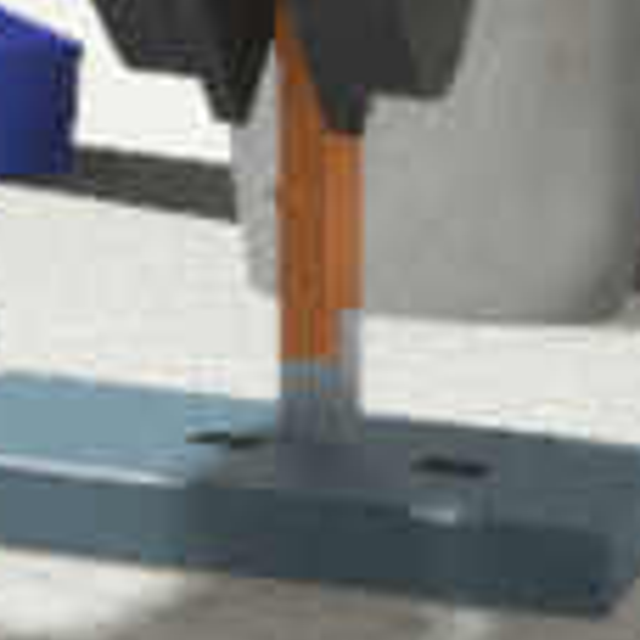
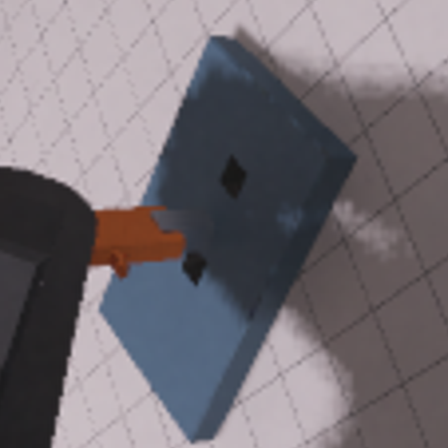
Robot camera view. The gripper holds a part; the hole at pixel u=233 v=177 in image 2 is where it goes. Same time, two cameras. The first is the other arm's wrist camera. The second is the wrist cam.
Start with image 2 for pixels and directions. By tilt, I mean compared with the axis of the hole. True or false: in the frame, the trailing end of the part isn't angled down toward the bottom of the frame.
False
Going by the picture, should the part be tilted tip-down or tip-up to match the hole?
tip-down
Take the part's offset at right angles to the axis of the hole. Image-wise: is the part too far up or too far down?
Too far down
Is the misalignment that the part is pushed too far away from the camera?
Yes
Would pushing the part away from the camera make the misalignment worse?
Yes
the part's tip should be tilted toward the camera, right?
no
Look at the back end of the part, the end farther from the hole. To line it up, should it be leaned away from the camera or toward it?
Toward it
